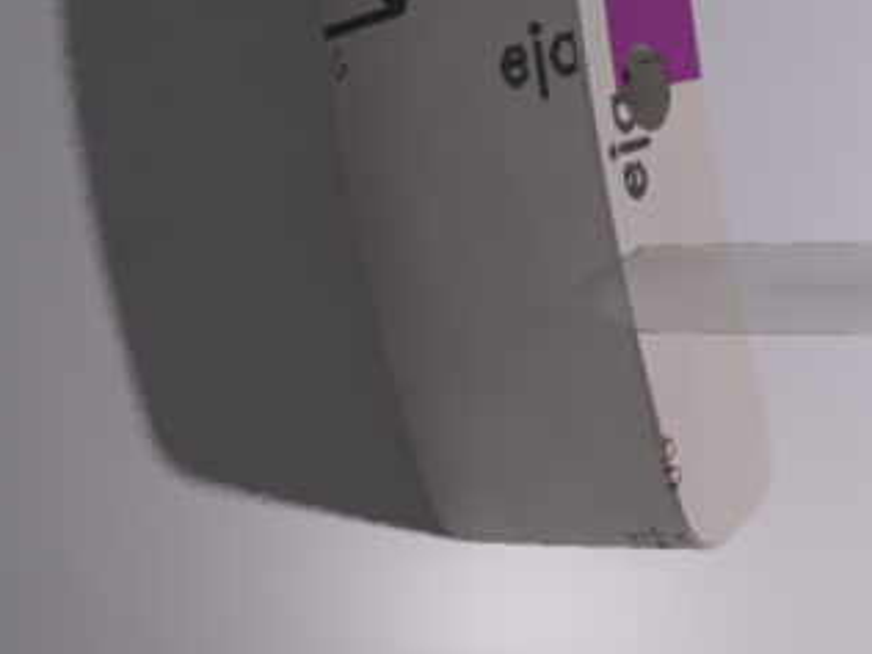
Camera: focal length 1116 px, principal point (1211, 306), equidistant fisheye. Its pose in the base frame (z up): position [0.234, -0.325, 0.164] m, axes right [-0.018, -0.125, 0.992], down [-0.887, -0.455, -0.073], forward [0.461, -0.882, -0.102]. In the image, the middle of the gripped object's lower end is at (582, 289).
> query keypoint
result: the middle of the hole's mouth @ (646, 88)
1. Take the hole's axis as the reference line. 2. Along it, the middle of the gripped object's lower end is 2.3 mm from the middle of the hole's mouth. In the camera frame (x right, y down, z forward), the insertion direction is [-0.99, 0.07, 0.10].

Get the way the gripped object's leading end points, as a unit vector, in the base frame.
[0.02, 0.12, -0.99]

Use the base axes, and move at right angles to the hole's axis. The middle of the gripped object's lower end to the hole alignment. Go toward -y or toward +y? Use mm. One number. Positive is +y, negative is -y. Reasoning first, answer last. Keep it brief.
Move toward the bottom of the picture ≈ -21.6 mm, along [-0.79, -0.61, 0.00]
Move away from the viewer ≈ 21.4 mm, along [0.61, -0.79, 0.00]
y: -21.6 × -0.61 + 21.4 × -0.79 = -3.7 mm
So: -3.7

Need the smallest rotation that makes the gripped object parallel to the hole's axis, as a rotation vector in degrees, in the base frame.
[-7, 1, 0]

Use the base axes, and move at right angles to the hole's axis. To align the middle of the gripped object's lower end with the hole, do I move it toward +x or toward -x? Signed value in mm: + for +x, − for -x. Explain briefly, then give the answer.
Move toward the bottom of the picture ≈ -21.6 mm, along [-0.79, -0.61, 0.00]
Move away from the viewer ≈ 21.4 mm, along [0.61, -0.79, 0.00]
x: -21.6 × -0.79 + 21.4 × 0.61 = 30.1 mm
So: 30.1

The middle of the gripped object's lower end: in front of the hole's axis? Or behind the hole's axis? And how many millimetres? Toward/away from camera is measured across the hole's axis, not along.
In front, 21.4 mm

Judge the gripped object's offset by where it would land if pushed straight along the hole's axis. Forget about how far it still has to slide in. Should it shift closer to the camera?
No

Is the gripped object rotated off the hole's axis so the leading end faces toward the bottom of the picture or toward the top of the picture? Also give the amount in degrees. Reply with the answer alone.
Up, 5 degrees

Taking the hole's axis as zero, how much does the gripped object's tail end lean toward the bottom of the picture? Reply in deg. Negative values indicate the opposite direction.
5

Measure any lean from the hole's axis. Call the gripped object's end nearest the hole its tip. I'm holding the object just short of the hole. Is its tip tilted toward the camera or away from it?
Toward the camera.

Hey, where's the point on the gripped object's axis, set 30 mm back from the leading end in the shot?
(837, 288)

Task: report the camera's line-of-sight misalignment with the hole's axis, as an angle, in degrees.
57 degrees

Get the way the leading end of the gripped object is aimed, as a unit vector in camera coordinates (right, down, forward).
[-1.00, 0.00, 0.00]

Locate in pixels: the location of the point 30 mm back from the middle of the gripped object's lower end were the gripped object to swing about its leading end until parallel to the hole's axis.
(824, 265)

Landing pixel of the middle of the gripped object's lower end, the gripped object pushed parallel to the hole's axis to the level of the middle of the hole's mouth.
(566, 291)
